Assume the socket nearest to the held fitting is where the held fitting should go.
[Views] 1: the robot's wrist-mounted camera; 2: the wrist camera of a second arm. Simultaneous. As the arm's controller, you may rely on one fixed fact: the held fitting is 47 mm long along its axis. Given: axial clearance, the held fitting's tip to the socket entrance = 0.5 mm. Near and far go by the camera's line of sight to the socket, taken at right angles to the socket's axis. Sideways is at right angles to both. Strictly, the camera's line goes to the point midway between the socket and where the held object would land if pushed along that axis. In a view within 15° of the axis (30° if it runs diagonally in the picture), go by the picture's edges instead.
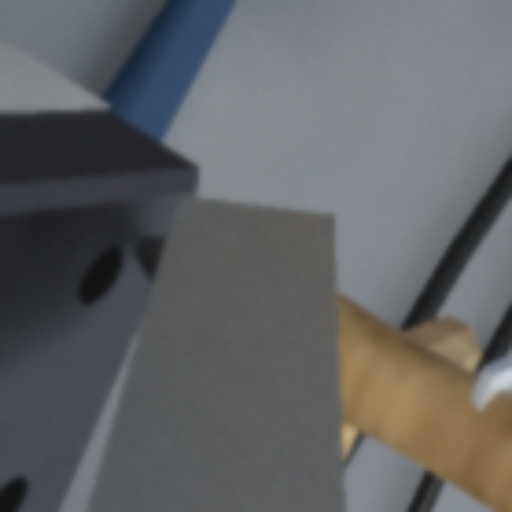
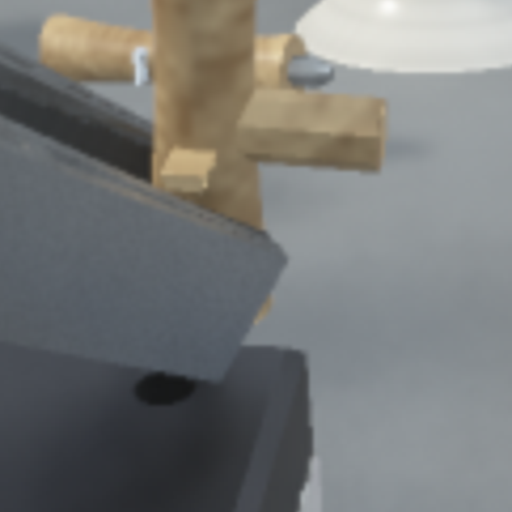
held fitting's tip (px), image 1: (142, 246)
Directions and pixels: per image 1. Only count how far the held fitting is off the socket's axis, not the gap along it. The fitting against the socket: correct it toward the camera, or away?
toward the camera
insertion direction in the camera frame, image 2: [0.07, 0.80, 0.59]
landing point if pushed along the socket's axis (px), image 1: (137, 243)
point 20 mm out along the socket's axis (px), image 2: (137, 172)
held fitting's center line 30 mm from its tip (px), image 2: (204, 25)
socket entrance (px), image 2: (164, 387)
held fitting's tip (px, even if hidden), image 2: (208, 366)
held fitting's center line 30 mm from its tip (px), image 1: (471, 433)
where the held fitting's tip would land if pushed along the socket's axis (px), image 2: (208, 371)
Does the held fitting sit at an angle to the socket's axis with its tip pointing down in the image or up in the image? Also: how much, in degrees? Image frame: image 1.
down, 4 deg
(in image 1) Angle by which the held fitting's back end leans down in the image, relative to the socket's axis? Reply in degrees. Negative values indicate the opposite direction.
-4
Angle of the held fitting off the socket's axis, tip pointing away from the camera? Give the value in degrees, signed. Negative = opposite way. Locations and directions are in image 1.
-3
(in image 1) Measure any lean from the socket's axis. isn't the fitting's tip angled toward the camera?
yes
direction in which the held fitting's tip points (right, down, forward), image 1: [-0.81, -0.43, 0.40]
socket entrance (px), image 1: (101, 276)
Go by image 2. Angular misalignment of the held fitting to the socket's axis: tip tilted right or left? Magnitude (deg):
left, 5 deg
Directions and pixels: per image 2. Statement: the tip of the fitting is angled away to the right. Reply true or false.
false
